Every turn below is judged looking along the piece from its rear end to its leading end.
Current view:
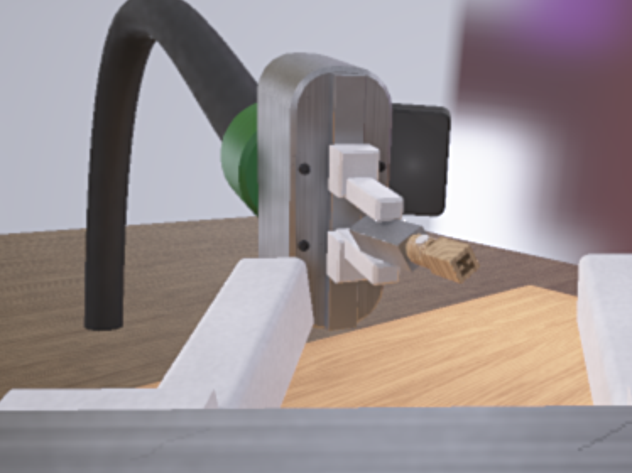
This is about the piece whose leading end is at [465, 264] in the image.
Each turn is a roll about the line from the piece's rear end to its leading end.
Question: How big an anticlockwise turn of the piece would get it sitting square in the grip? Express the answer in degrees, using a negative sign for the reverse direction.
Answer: 29
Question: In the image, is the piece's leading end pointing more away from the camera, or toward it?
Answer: toward
